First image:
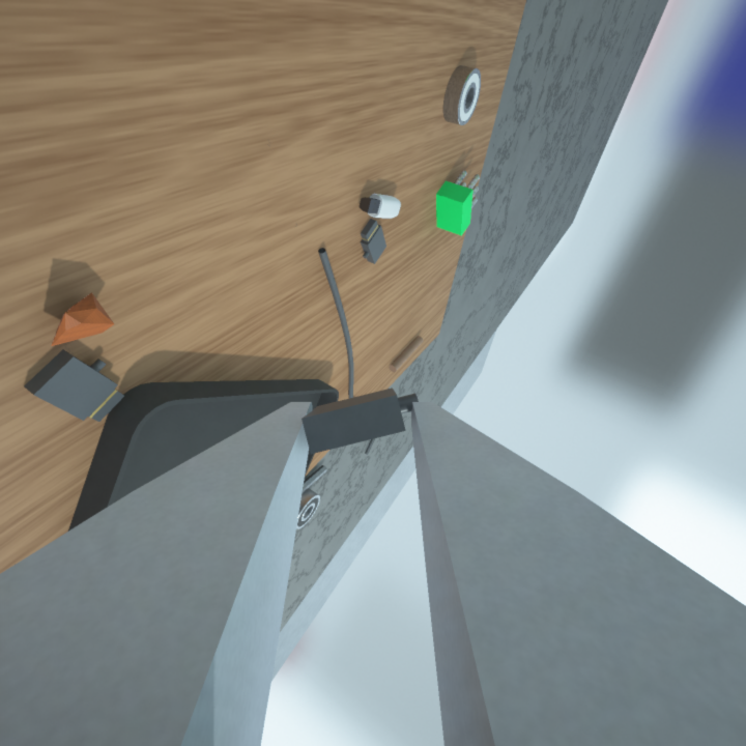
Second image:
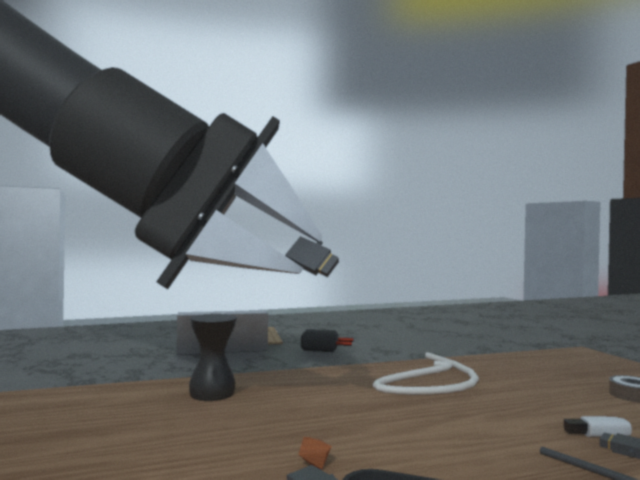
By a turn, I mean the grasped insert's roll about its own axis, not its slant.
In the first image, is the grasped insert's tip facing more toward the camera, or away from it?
Away

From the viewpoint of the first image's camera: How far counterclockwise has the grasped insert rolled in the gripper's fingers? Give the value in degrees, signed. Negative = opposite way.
14

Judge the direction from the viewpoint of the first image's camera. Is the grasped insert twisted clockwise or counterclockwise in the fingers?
Counterclockwise

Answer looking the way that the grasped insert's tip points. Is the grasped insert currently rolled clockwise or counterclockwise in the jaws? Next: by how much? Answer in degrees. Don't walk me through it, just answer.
14 deg counterclockwise
